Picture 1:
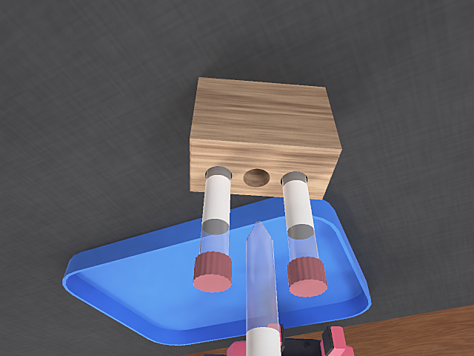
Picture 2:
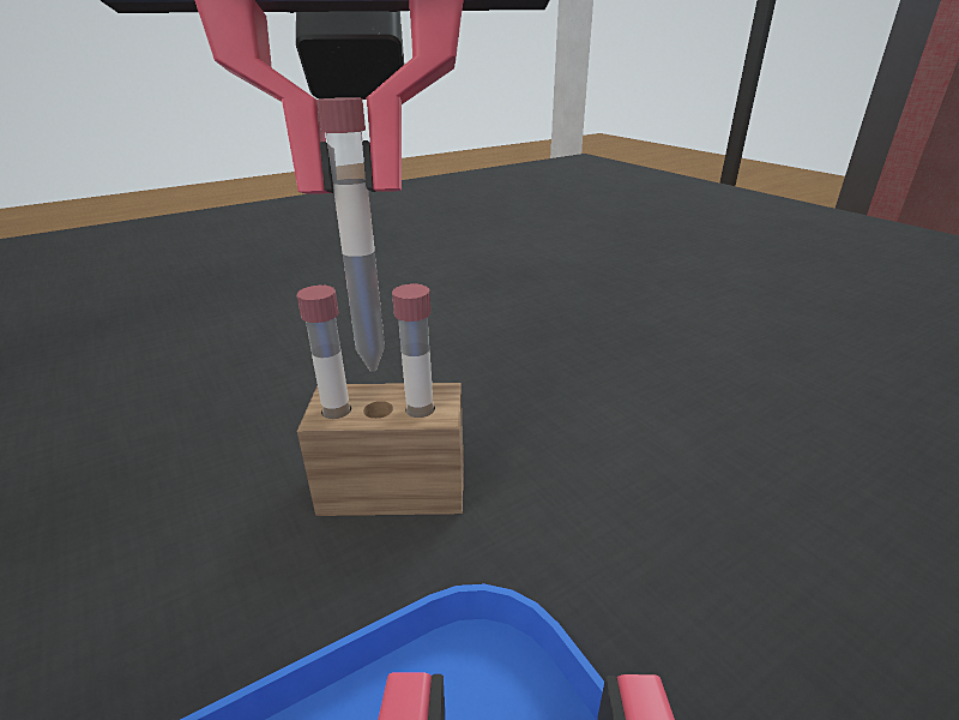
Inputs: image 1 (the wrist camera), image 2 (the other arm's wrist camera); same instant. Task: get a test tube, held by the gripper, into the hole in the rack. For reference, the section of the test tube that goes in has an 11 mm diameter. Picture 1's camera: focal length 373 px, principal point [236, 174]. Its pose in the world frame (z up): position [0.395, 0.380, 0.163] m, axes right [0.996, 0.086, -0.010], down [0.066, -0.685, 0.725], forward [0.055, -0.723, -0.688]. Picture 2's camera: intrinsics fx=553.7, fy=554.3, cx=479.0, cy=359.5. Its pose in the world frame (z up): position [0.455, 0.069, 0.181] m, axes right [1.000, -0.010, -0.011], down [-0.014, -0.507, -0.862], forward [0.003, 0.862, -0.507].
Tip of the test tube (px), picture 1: [258, 223]
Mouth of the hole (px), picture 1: [256, 178]
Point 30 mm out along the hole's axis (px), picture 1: [258, 233]
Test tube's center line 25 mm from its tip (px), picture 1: [260, 275]
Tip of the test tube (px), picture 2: [373, 369]
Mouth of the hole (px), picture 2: [378, 409]
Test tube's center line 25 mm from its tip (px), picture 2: [365, 310]
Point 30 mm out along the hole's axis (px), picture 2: [370, 346]
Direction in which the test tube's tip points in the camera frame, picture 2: [0.02, 0.88, 0.47]
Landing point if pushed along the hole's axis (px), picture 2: [378, 415]
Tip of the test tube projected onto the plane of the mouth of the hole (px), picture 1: [257, 184]
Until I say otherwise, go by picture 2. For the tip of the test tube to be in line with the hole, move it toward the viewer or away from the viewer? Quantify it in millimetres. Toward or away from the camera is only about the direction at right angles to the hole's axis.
4.4 mm away
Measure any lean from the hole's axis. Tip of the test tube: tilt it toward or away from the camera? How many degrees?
Away, 2.4°
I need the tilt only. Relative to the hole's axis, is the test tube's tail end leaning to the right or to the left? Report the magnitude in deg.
0.2° right
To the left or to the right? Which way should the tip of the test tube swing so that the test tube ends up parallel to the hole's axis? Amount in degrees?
0.2° right
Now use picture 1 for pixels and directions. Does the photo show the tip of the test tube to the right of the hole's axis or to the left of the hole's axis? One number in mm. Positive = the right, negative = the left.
0.2
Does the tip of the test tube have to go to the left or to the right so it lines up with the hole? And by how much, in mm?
0.2 mm left
